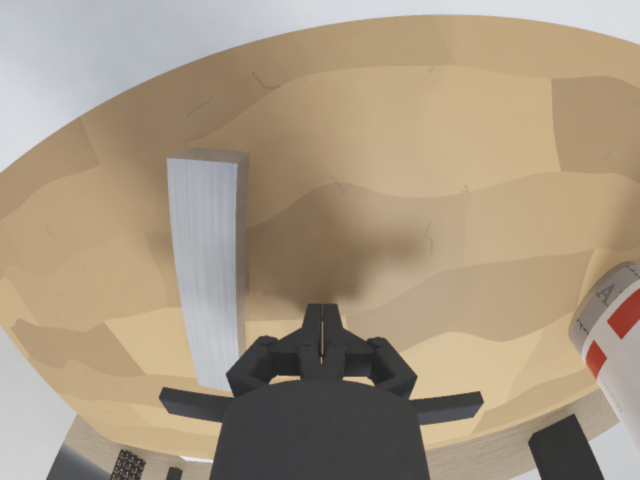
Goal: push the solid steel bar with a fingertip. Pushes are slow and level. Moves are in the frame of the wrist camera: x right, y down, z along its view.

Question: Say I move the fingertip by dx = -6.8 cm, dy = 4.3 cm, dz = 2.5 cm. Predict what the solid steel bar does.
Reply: It slides, and turns clockwise by about 25° (seen from above).

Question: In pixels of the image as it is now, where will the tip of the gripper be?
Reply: [206, 371]

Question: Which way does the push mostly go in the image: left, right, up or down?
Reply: left

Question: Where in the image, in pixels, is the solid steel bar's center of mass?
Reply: [213, 296]

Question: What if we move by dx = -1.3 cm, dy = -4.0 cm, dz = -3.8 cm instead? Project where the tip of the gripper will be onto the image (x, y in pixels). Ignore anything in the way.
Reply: [281, 221]

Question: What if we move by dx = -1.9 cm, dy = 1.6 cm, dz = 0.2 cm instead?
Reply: [283, 347]
